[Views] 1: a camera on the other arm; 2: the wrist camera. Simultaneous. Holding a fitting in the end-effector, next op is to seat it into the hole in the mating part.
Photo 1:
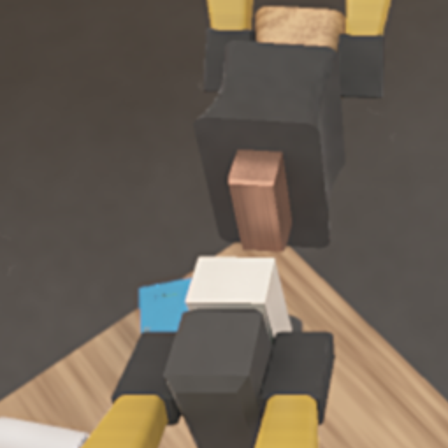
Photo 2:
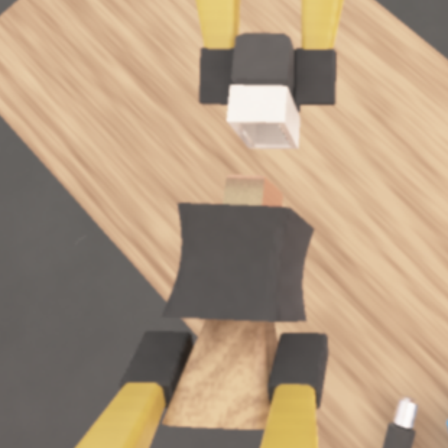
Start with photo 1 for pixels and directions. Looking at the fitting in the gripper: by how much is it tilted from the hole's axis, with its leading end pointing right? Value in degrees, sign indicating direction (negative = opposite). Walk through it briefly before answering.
Leading end at (257, 219)
50 mm back along its center line: (304, 54)
If it were straight, that would be at (297, 55)
The difference has a component of 5.9 px right
At about 4.1 px/mm, that's 5.9 / 4.1 = 1.4 mm
Its back end leans asin(1.4 / 50) = 2° that way, so its leading end points left
=> -2
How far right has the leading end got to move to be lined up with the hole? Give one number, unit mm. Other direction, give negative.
+2.2
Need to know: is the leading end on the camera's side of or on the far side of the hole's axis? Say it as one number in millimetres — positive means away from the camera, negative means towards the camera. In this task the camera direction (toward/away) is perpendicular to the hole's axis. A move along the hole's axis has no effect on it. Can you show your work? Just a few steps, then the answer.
Photo 1: leading end at (257, 219), hole at (249, 300)
Photo 2: leading end at (256, 184), hole at (265, 136)
Let g be the gap along the axis, d the offset away from photo 1's camera, and s the offset to the right in photo 1
s ≈ -2.2 mm
In photo 1 it looks 15.2 mm out along the axis: 0.86 g - 0.52 d = 15.2
In photo 2 it looks 11.7 mm out along the axis: 0.97 g + 0.22 d + 0.11 s = 11.7
Solving: g = 13.8 mm, d = -6.5 mm
=> -6.5
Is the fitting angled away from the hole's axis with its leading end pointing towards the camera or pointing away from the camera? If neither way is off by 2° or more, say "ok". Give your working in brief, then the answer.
Leading end at (257, 219)
50 mm back along its center line: (304, 54)
If it were straight, that would be at (297, 55)
The difference has a component of 1.5 px towards the camera
At about 2.99 px/mm, that's 1.5 / 2.99 = 0.5 mm
Its back end leans asin(0.5 / 50) = 1° that way, so its leading end points away from the camera
=> ok
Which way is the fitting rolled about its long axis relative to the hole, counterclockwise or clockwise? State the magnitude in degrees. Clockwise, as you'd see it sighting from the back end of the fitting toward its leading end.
3° counterclockwise
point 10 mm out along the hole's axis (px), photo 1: (259, 256)
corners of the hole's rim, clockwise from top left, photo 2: (237, 123), (276, 124), (289, 147), (255, 146)
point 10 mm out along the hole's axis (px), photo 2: (262, 174)
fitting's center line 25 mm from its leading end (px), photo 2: (244, 292)
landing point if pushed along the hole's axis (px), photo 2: (261, 129)
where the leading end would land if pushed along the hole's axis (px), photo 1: (242, 279)
